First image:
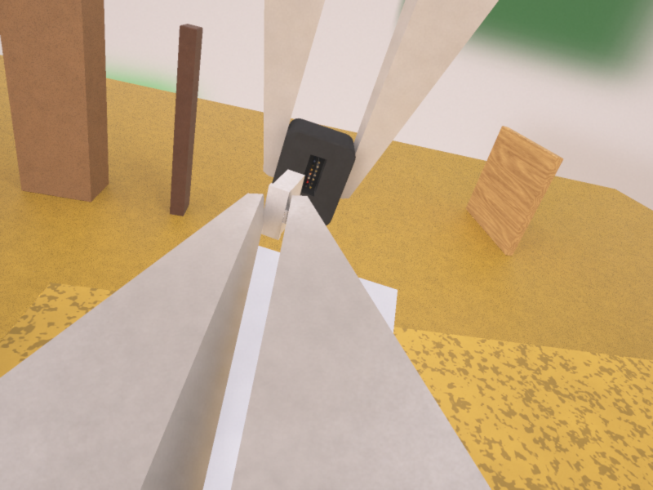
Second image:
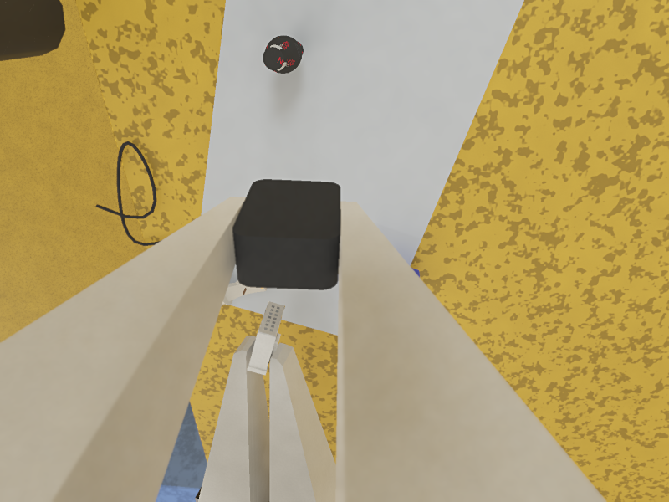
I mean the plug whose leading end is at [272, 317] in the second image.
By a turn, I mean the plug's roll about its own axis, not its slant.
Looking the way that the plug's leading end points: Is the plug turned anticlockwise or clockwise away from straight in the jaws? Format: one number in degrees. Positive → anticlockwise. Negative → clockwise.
-12
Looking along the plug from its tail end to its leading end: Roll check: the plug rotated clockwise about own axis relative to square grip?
Yes
